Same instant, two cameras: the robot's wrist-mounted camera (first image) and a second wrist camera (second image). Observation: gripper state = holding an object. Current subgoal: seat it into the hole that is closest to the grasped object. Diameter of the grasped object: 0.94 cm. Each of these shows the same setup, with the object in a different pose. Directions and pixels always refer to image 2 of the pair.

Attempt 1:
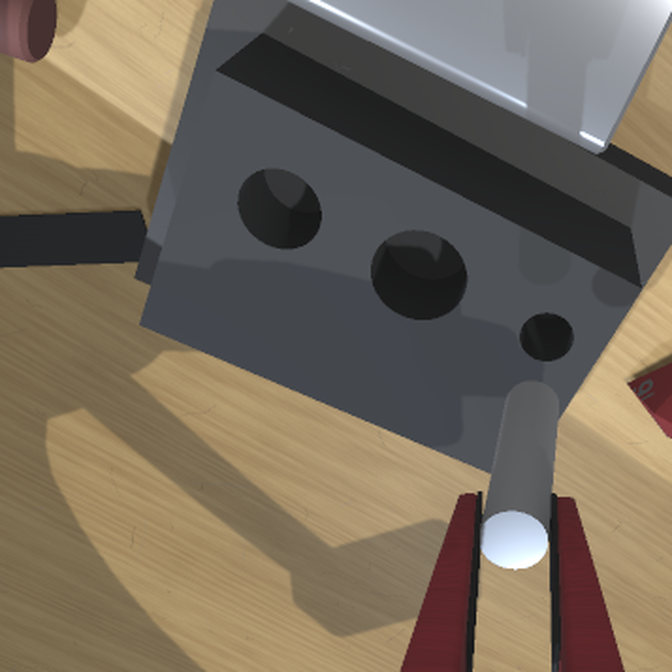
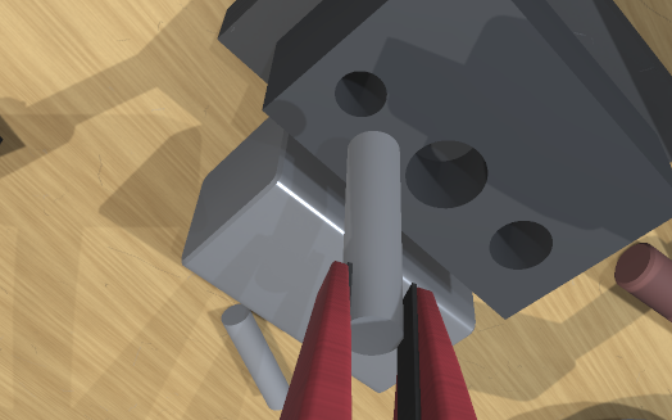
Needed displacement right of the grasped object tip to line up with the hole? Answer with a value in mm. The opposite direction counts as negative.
-2.8
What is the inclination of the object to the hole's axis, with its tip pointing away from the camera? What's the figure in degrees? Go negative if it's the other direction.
-6.5
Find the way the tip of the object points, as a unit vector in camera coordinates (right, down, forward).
[-0.02, -0.73, 0.68]
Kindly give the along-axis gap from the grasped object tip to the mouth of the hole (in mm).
21.7

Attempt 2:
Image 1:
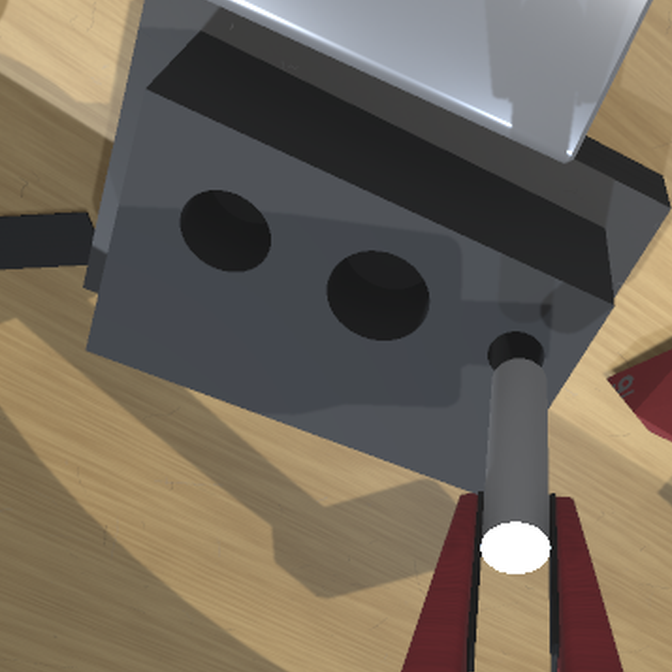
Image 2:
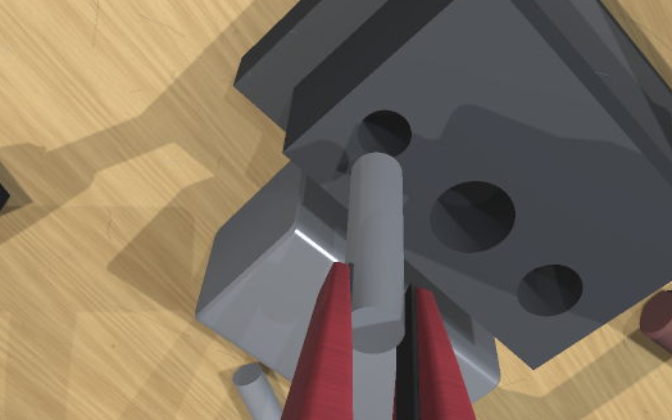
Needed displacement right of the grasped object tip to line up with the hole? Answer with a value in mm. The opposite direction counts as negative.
+1.6
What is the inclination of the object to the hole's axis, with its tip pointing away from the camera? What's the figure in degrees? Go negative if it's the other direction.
-2.5
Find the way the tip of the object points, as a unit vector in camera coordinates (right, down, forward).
[-0.01, -0.62, 0.79]
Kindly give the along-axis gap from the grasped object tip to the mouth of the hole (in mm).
11.7
